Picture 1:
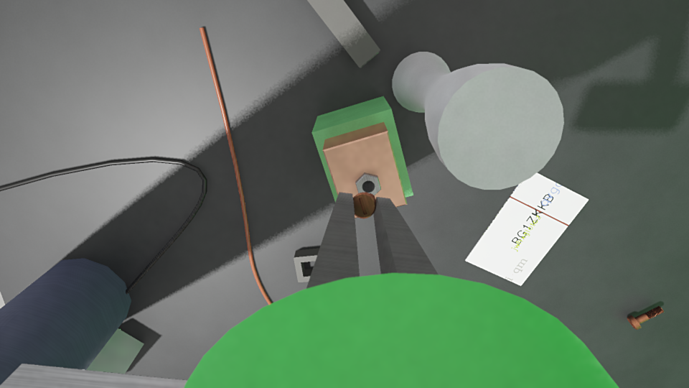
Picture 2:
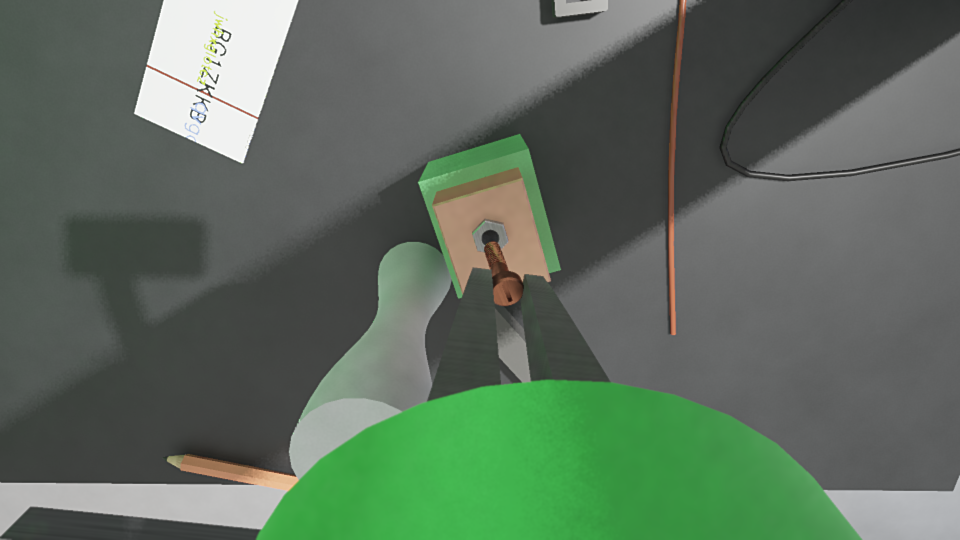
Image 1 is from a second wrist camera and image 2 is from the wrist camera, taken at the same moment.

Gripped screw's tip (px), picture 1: [369, 198]
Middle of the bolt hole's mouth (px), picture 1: [368, 186]
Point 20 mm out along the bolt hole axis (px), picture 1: [370, 201]
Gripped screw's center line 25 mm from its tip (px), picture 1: [363, 205]
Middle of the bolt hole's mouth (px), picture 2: [490, 238]
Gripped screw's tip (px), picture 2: [491, 248]
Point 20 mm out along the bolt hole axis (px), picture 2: [491, 255]
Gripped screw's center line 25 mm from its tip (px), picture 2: [506, 291]
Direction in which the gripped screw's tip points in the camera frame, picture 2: [-0.18, -0.58, 0.79]
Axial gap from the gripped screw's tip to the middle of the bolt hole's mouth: 15 mm
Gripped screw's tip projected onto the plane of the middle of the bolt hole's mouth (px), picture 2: [490, 235]
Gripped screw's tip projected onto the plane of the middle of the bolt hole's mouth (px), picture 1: [368, 188]

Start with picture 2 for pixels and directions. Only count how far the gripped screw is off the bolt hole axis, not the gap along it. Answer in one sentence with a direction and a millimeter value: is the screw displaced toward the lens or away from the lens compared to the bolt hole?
It is displaced 1 mm toward the lens.

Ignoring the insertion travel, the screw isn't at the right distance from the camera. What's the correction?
Move it farther from the camera.

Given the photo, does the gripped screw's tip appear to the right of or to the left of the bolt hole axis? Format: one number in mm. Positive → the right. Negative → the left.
0

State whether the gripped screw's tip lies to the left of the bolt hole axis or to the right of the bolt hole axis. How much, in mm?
0 mm

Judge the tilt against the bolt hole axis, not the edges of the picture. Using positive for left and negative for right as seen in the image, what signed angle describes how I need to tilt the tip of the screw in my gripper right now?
-9°

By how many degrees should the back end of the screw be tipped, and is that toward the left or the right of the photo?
9°, toward the left.

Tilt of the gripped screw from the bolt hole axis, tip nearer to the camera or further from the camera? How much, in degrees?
Nearer, 16 degrees

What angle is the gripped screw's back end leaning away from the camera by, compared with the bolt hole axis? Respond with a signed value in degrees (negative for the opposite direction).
16
